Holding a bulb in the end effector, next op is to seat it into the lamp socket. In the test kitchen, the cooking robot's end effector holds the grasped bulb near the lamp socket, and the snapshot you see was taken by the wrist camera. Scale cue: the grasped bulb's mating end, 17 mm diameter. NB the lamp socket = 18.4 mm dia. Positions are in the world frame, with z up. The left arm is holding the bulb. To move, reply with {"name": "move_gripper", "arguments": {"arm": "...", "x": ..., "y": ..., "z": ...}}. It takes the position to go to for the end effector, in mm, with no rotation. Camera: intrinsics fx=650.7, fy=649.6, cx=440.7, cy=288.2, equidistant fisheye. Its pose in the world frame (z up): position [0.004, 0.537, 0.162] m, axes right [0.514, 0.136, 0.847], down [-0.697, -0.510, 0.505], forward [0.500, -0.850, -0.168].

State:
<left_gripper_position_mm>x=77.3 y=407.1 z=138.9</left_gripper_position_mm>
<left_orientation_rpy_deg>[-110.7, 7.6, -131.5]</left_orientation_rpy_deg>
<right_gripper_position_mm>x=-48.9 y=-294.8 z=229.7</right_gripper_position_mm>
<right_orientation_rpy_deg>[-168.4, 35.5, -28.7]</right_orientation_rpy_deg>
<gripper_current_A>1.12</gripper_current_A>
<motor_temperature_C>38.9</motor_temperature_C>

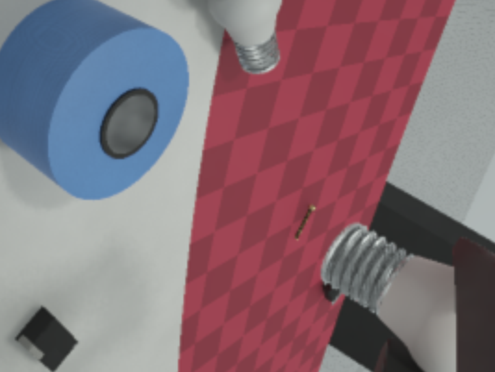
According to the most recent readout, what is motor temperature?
38.9 C
